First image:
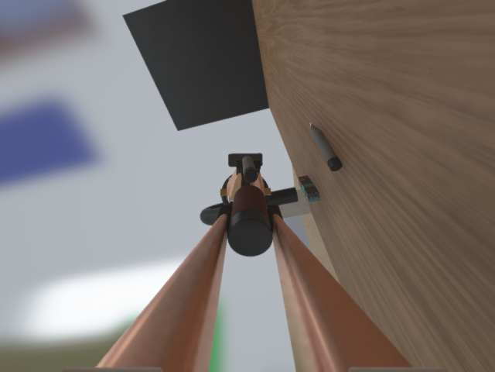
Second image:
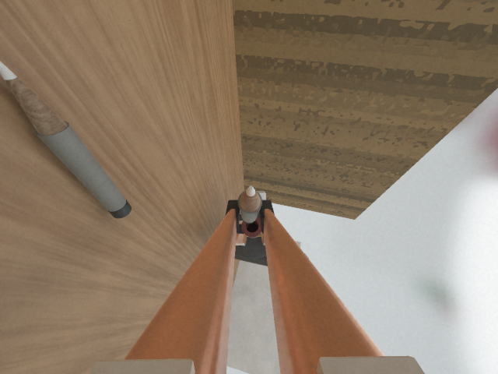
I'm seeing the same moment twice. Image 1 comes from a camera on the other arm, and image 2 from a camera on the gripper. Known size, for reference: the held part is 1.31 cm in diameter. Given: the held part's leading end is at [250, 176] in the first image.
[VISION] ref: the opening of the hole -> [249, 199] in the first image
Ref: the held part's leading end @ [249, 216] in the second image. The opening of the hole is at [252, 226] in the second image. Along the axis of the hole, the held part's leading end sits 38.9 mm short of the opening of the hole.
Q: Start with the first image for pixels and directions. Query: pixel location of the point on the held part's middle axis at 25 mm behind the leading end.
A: [249, 169]
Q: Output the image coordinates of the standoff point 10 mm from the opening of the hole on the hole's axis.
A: [249, 194]
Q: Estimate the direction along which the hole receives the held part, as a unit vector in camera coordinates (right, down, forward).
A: [0.00, 0.35, -0.94]
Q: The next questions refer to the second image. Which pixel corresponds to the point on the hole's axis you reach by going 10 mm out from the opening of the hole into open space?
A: [251, 225]
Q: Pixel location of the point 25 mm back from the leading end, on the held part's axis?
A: [249, 212]
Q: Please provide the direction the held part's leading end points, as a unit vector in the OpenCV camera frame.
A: [-0.01, 0.26, 0.97]
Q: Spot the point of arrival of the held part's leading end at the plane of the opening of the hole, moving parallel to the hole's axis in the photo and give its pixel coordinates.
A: [250, 220]
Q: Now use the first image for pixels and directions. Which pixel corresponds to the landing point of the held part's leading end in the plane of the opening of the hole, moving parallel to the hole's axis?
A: [251, 192]
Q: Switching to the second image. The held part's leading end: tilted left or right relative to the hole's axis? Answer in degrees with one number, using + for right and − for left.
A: -3
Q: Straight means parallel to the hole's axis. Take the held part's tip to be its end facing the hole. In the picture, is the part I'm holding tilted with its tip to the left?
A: Yes
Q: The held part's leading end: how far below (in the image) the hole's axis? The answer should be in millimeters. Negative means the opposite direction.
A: -5.5
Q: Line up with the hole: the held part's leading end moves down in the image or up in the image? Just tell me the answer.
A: Down
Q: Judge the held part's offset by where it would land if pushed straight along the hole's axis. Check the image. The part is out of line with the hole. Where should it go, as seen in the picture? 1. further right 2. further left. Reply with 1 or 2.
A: 1
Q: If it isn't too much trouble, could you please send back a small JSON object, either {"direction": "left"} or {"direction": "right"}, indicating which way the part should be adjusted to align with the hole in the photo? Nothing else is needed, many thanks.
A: {"direction": "right"}
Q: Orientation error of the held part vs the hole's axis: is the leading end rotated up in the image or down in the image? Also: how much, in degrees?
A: 1° up
